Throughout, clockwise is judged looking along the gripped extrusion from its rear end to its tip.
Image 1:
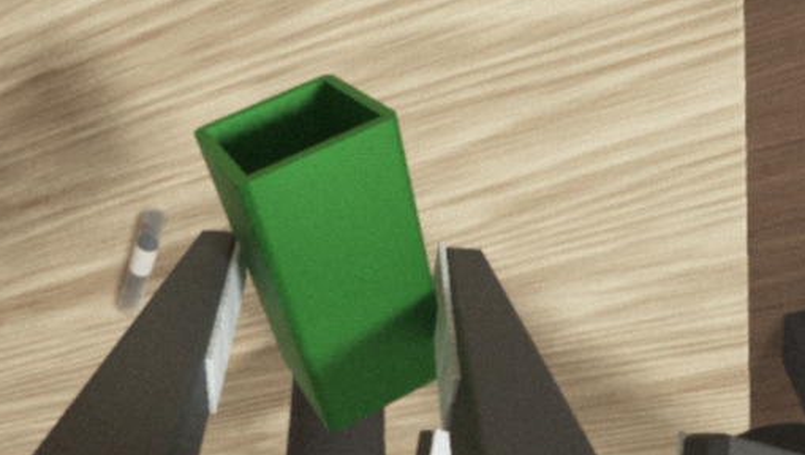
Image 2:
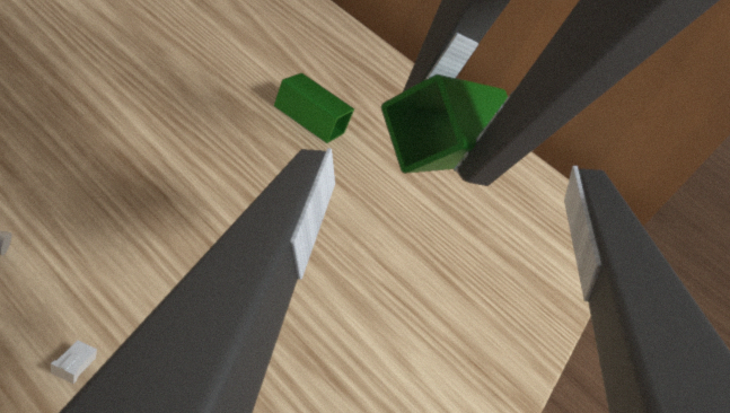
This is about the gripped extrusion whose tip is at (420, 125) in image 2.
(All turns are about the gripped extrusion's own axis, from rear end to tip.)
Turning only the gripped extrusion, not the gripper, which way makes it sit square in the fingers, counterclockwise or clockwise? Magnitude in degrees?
28° clockwise
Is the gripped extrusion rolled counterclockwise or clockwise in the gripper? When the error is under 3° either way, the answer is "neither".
counterclockwise
